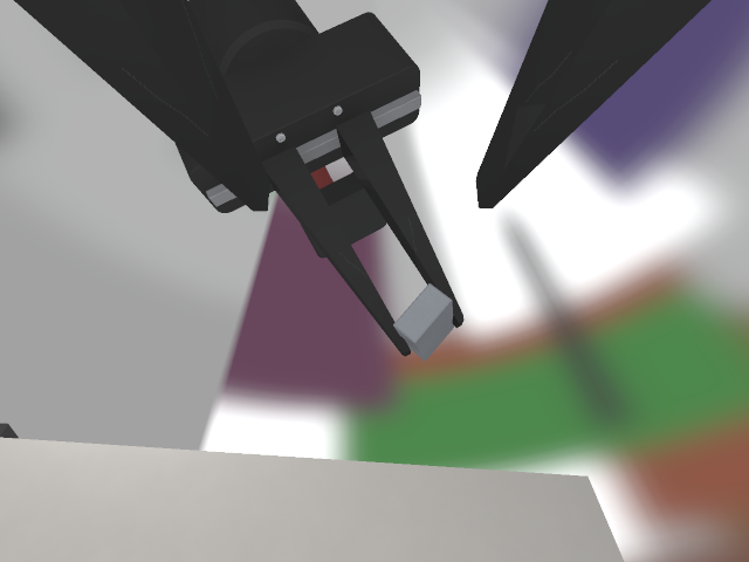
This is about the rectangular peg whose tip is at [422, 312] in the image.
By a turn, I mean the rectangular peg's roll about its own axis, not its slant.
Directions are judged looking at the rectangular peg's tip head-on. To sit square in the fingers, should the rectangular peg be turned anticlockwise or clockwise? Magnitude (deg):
19.4° clockwise
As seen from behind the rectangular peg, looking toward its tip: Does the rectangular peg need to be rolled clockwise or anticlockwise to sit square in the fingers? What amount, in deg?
19.4° anticlockwise
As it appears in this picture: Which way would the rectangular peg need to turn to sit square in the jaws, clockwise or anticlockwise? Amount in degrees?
19.4° clockwise
